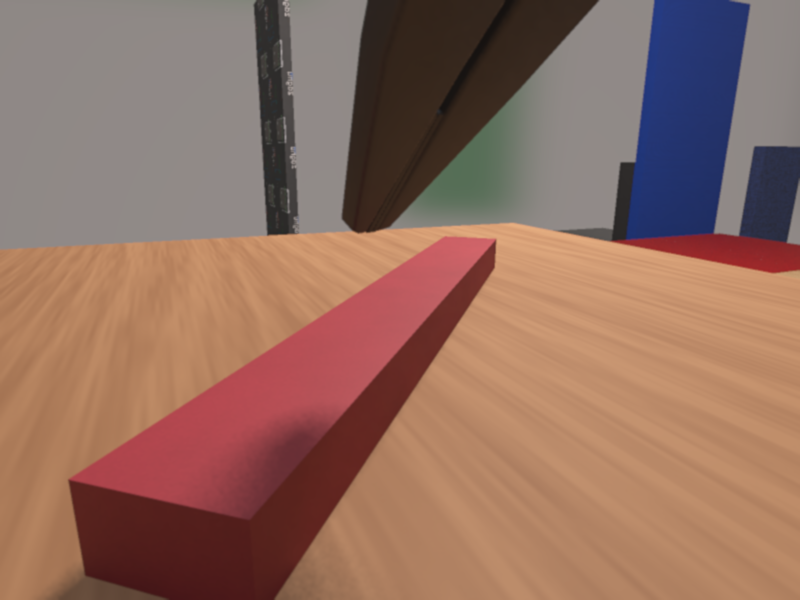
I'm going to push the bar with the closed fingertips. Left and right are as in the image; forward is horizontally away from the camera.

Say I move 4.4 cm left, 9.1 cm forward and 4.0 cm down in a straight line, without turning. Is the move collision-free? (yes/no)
yes
